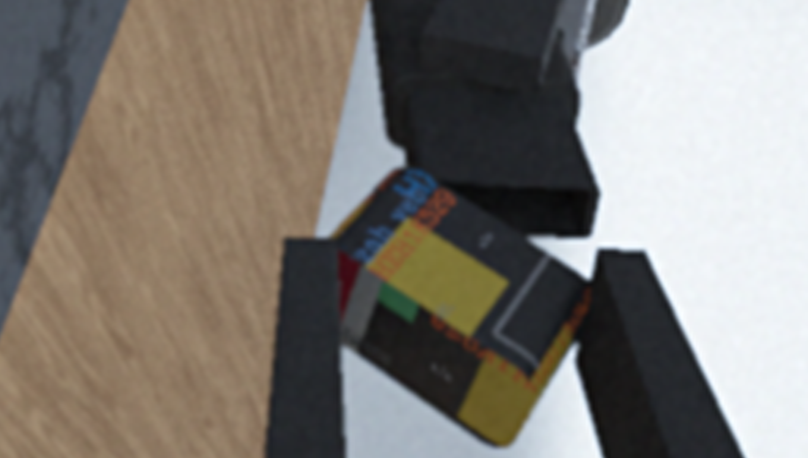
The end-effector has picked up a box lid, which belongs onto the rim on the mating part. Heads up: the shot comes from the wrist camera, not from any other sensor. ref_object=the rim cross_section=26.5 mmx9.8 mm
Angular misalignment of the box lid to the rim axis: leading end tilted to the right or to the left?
right

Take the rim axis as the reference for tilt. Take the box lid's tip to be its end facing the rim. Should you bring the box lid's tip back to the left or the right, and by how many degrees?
The left, 33.4°

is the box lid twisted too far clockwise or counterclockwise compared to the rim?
clockwise

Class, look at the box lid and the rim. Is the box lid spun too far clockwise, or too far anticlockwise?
clockwise

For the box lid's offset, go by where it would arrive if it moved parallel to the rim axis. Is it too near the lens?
Yes

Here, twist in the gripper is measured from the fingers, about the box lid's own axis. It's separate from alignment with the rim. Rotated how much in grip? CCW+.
-9.9°

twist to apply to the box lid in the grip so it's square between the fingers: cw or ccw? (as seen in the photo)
ccw

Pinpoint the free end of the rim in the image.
[507, 210]

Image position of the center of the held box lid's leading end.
[481, 255]

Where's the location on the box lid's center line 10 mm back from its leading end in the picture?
[446, 300]

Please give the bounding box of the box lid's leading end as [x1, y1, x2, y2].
[370, 154, 606, 358]

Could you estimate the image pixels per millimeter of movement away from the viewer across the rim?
5.6

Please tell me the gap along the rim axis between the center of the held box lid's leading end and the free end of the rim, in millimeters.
13

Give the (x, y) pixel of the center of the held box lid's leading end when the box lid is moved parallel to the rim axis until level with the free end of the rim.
[468, 196]
